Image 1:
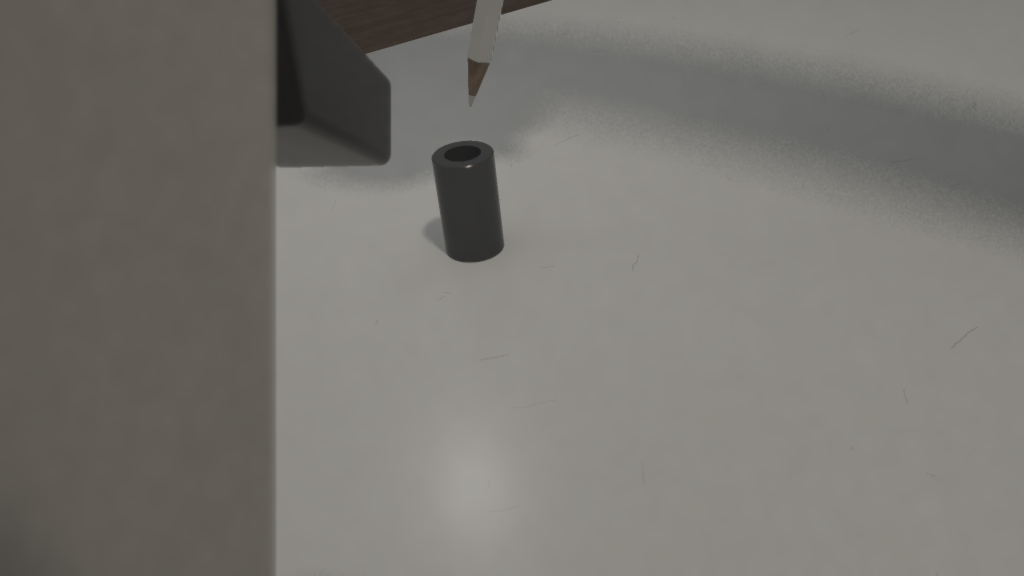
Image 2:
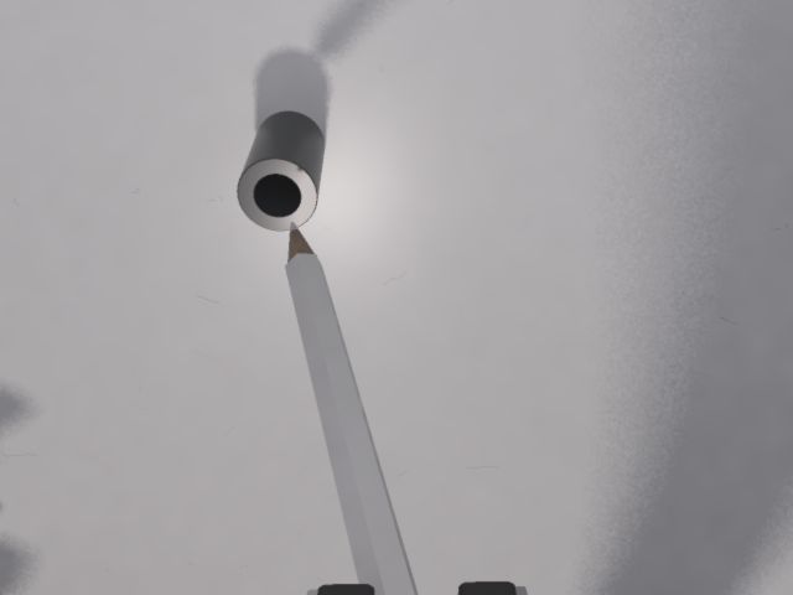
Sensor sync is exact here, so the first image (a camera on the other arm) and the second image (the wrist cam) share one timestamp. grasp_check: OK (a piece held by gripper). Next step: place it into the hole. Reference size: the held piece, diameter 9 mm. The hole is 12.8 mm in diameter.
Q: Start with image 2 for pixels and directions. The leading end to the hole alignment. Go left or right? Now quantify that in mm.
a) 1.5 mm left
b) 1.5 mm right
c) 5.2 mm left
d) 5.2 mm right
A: c

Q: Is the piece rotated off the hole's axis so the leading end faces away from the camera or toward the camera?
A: toward

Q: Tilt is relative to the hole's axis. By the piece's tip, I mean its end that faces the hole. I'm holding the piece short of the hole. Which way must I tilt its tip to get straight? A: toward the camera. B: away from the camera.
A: B

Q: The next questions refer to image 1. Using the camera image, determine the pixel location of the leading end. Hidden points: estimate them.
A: [470, 106]

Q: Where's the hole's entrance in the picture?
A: [462, 153]

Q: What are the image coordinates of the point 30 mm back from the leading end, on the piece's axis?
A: [486, 18]

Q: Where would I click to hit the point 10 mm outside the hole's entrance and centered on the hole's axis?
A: [458, 126]

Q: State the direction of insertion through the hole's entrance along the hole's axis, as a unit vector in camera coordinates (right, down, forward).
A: [0.09, 0.83, 0.55]

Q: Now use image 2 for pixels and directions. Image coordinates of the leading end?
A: [292, 223]

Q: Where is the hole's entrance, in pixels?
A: [277, 196]

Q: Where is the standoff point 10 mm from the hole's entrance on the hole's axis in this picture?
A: [273, 212]

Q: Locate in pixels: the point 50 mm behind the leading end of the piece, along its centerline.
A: [331, 373]

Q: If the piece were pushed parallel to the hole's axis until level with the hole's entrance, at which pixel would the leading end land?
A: [297, 196]

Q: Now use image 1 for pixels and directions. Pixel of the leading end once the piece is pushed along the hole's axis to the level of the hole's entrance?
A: [475, 148]

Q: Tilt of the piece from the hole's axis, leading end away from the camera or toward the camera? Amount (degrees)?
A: away, 2°

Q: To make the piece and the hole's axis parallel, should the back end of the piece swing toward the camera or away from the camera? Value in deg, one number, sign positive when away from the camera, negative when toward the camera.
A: 2
